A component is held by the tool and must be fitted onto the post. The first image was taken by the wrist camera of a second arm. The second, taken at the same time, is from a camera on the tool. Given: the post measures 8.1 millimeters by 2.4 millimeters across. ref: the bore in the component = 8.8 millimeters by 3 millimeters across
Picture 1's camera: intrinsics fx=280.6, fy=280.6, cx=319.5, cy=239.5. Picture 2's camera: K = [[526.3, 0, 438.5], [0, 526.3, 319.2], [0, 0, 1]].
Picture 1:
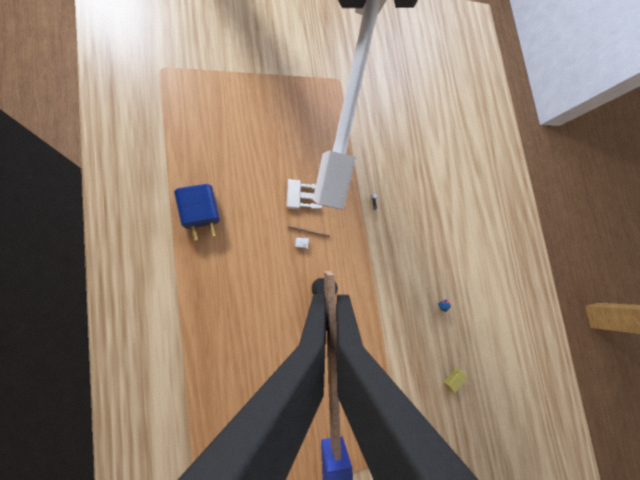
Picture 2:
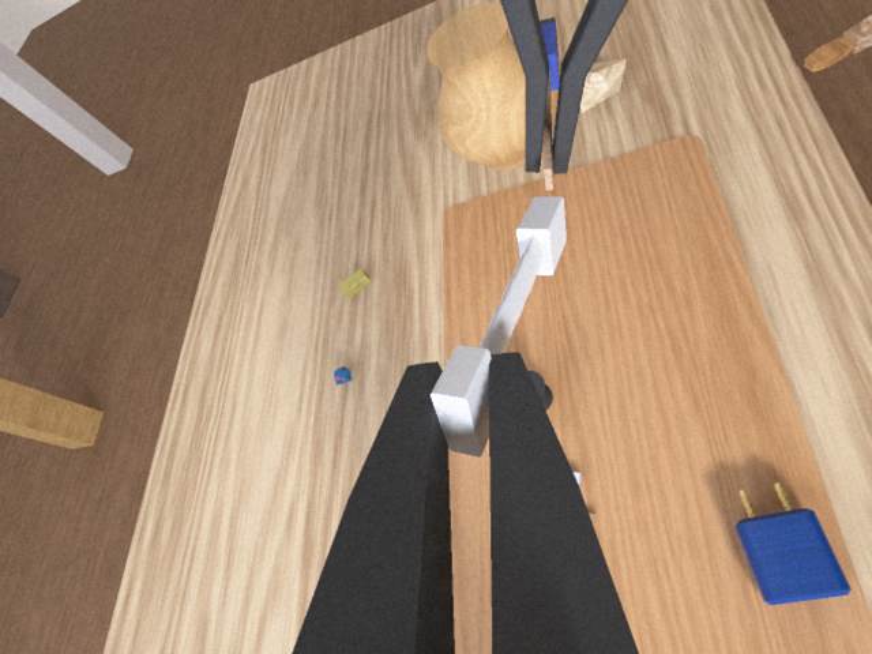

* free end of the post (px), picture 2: [548, 179]

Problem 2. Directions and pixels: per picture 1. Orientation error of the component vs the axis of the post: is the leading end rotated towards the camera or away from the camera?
away
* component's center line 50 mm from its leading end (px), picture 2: [496, 339]
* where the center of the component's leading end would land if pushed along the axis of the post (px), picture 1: [329, 275]
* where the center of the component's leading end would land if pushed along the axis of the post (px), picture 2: [549, 167]
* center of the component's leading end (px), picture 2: [550, 219]
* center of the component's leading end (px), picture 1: [327, 205]

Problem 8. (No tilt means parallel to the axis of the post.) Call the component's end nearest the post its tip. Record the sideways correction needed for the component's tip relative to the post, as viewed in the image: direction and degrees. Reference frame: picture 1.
Right, 15°

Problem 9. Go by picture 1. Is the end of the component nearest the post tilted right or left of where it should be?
left
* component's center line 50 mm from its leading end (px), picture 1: [363, 43]
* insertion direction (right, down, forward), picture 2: [0.12, -0.78, 0.61]
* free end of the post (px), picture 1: [329, 273]
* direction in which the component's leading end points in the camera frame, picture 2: [0.38, -0.65, 0.66]
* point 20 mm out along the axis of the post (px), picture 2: [549, 222]
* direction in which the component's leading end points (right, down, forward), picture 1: [-0.22, 0.96, 0.20]
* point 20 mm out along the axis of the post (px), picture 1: [327, 217]

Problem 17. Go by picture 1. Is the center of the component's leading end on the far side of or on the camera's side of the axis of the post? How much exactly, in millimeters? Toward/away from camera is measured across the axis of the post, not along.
camera's side, 4.5 mm

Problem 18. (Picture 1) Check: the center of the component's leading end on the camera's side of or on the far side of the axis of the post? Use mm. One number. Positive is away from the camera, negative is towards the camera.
-4.5

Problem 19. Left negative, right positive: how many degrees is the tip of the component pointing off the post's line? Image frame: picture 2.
14°
